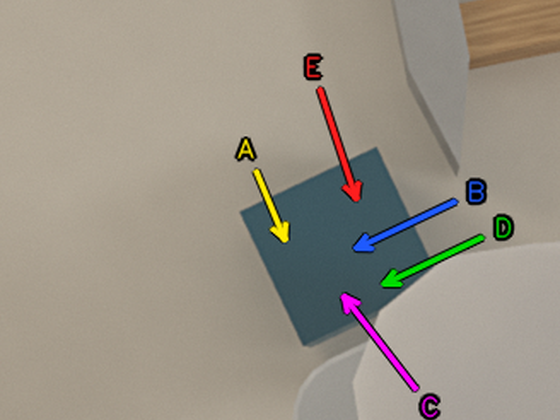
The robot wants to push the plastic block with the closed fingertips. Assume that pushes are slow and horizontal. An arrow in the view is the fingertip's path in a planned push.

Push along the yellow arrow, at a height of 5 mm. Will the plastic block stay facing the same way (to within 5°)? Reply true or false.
false
